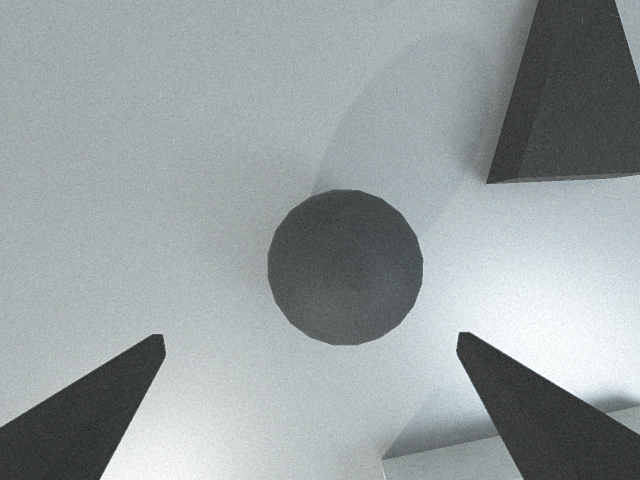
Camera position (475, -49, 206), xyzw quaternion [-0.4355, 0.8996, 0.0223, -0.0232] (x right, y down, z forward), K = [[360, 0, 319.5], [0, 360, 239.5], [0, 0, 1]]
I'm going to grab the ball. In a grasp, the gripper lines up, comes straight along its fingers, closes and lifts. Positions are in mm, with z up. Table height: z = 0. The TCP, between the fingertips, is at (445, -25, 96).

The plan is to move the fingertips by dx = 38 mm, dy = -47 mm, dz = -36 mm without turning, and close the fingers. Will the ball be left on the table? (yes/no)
yes

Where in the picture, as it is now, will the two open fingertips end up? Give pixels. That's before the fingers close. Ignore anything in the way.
(232, 167) and (458, 167)
